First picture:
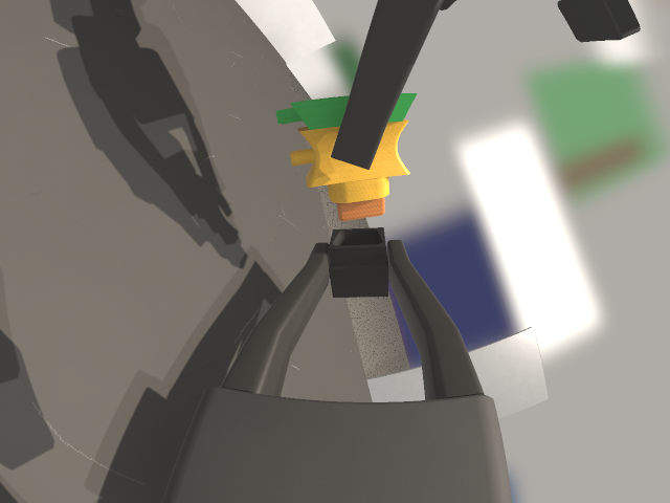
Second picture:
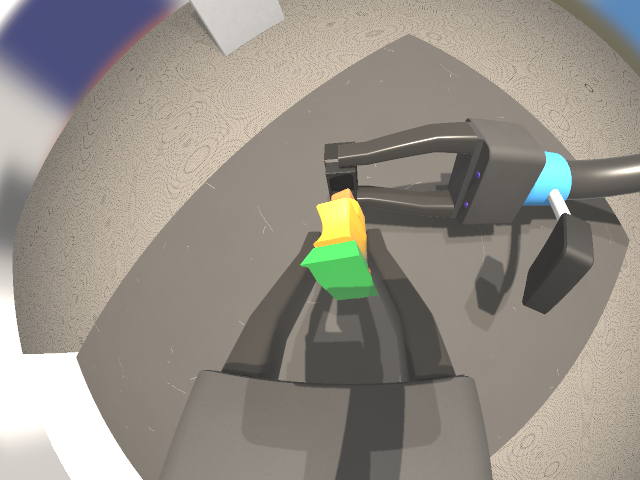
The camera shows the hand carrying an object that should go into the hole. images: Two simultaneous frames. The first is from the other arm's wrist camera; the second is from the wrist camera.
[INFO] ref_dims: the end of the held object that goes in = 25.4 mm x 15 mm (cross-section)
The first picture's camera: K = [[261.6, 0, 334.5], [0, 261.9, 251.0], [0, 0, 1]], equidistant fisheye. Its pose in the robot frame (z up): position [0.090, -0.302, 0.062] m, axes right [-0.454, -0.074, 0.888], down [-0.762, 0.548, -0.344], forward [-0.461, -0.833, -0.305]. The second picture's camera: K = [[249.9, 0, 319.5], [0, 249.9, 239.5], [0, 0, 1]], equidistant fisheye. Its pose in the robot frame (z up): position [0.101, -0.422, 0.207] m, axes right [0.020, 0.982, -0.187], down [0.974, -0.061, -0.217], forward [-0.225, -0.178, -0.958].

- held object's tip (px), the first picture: (359, 212)
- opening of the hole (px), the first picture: (357, 236)
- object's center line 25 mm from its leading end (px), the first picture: (356, 169)
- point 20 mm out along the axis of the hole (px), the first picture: (355, 205)
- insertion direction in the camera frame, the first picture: [0.11, 0.83, 0.54]
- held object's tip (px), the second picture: (345, 201)
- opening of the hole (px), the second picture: (342, 188)
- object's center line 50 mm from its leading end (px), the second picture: (345, 262)
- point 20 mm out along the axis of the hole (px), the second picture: (342, 207)
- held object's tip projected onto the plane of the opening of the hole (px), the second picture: (344, 185)
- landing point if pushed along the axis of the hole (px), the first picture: (361, 238)
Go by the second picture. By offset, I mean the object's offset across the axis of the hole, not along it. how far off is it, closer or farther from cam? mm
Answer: closer, 2.4 mm
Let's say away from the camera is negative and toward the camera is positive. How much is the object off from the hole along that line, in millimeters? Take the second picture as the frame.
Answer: +2.4 mm
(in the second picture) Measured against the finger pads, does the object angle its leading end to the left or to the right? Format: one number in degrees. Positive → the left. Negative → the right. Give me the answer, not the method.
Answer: 0
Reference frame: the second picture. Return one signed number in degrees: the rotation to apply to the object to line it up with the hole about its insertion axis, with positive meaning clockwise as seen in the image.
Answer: 14
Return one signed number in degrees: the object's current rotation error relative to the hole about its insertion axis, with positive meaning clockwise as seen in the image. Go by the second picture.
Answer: -14
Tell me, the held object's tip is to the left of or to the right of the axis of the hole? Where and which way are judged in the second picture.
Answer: right
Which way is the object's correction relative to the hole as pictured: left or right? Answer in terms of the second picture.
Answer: Left
